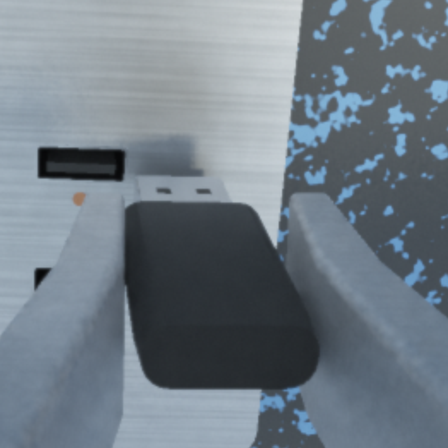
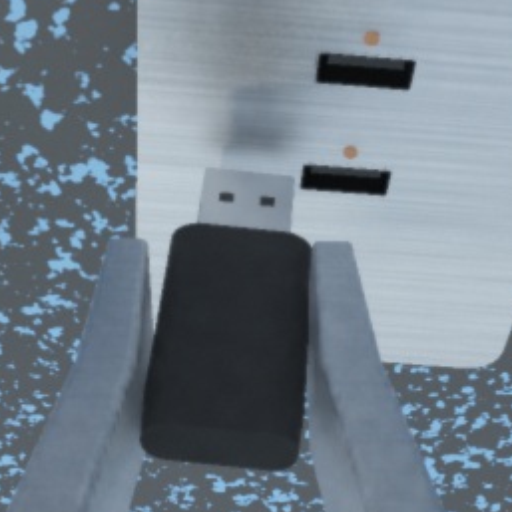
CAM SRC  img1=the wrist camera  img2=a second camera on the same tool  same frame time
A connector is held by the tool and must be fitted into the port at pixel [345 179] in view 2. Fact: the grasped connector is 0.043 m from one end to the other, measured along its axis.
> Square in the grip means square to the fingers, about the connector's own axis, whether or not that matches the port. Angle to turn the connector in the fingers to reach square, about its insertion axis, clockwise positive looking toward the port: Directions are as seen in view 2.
-3°
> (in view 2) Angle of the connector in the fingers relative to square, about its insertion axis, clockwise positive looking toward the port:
+3°
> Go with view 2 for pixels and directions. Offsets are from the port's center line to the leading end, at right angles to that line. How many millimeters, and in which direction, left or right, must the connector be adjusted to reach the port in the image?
13.1 mm, right
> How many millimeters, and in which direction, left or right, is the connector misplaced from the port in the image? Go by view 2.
13.1 mm, left
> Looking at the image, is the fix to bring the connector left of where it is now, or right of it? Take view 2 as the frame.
The fix is to bring it right.
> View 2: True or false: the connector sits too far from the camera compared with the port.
False
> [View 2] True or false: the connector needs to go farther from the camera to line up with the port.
True
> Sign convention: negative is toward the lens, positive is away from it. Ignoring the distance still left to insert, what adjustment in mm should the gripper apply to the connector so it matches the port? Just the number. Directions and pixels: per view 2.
3.2
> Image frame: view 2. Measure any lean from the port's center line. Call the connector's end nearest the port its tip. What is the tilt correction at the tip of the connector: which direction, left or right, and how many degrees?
Left, 2°
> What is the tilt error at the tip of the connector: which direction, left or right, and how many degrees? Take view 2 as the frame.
Right, 2°
